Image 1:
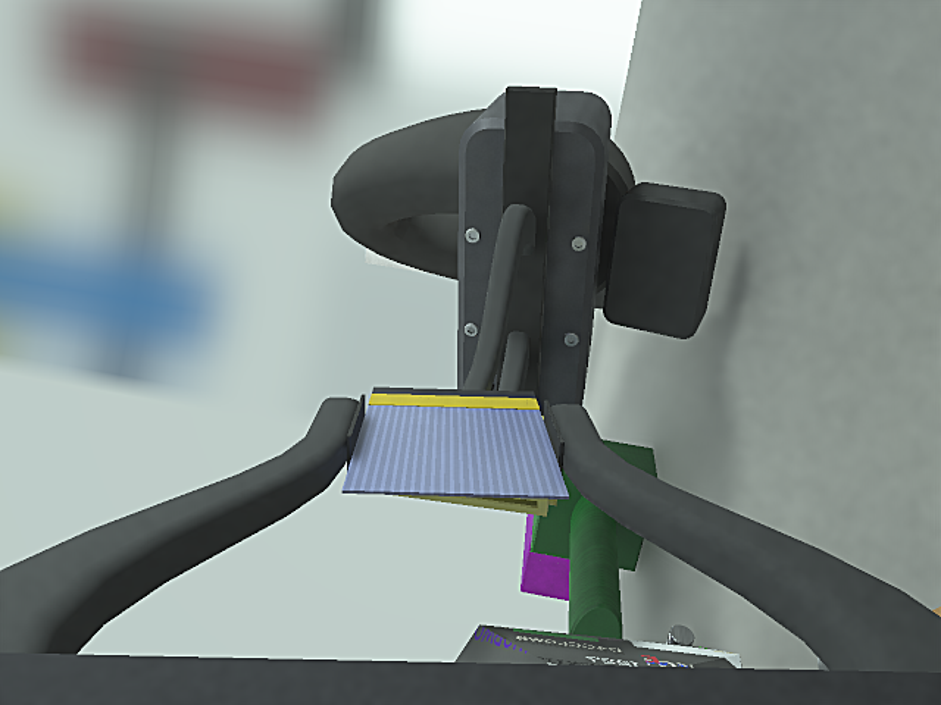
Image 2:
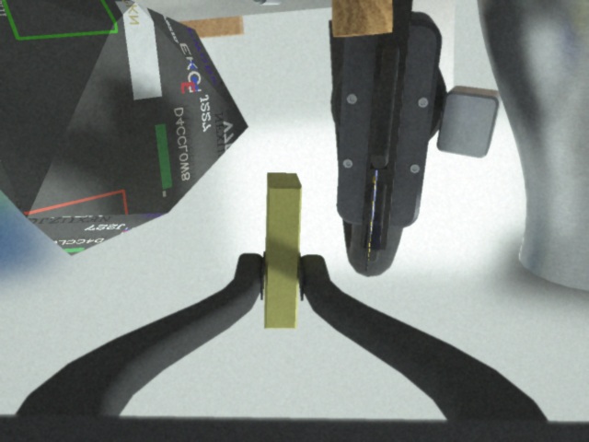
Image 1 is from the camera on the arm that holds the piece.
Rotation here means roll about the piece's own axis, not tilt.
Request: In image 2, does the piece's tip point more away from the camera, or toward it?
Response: Toward
